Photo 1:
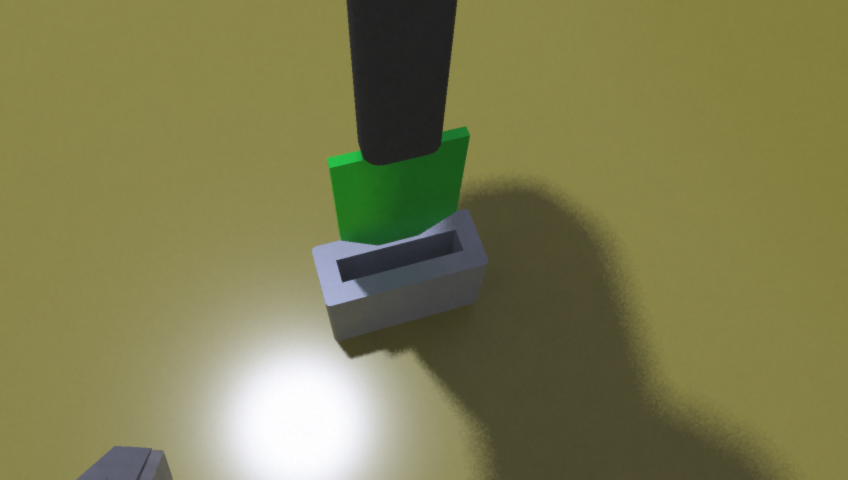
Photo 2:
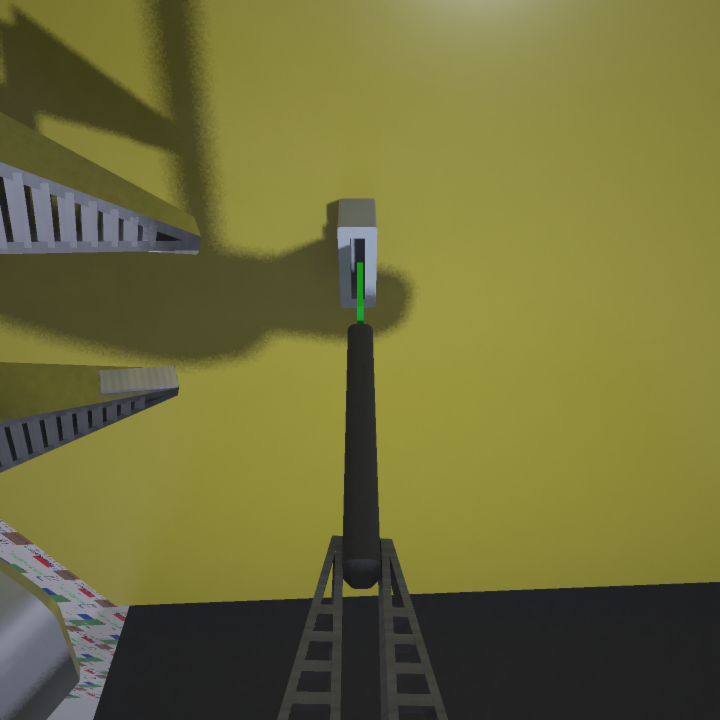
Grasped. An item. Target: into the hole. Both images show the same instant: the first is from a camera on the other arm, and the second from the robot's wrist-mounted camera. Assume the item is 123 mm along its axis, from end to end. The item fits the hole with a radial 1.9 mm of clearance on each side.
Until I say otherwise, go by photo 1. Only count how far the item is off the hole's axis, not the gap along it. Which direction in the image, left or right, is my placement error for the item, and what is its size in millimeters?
Left, 0.6 mm
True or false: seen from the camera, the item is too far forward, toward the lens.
False
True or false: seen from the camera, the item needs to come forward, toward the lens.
True
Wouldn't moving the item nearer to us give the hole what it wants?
Yes
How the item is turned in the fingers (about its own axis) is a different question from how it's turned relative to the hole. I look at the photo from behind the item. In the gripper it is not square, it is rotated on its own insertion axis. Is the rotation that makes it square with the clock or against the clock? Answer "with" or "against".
with
